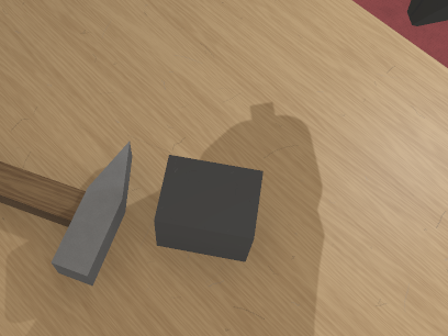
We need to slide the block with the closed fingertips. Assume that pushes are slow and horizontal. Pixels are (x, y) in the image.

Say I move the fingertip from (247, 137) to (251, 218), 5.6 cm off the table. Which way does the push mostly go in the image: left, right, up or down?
down

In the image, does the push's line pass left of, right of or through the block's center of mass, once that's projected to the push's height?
Right of it

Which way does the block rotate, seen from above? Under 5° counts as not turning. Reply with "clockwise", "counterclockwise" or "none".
clockwise
